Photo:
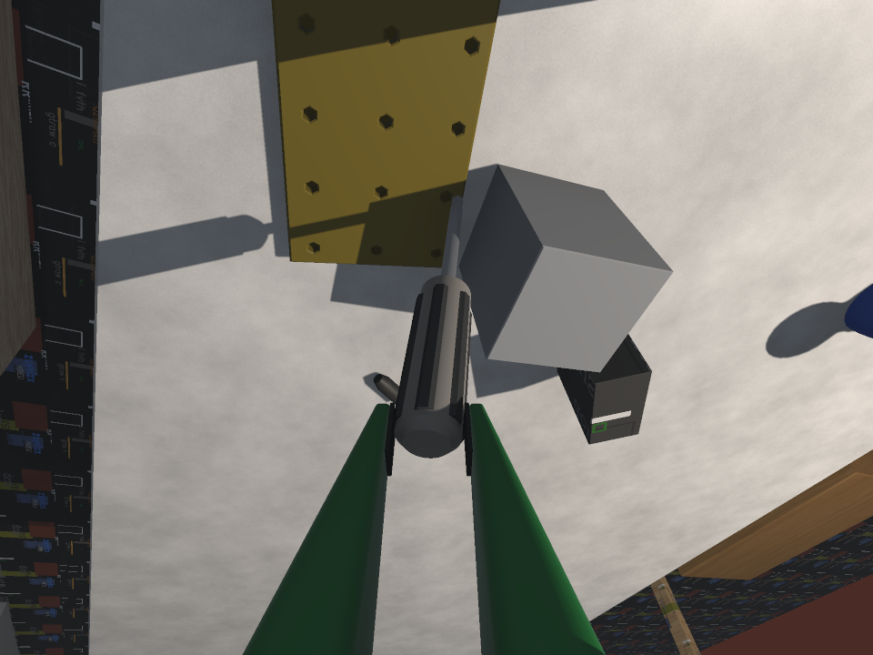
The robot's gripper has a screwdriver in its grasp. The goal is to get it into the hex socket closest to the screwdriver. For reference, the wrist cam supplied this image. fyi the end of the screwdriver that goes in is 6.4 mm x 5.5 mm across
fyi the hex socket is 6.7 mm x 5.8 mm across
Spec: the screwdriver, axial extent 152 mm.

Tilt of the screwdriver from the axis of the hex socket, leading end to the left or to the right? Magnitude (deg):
Right, 12 degrees

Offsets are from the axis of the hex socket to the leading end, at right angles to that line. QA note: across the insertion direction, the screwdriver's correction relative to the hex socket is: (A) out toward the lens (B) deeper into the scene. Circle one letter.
A

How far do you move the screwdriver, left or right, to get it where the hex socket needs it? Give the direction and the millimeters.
5.1 mm left

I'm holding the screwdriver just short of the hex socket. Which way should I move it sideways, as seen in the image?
Left.
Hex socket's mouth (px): [446, 197]
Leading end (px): [457, 200]
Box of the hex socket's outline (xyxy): [440, 191, 452, 202]
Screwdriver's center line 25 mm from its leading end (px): [454, 224]
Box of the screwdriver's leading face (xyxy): [452, 195, 462, 205]
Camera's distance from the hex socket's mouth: 26.3 cm
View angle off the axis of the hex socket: 28 degrees
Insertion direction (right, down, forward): [-0.13, -0.66, 0.74]
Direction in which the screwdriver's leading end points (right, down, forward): [0.09, -0.67, 0.74]
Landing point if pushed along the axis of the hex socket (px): [456, 198]
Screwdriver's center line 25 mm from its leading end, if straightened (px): [466, 224]
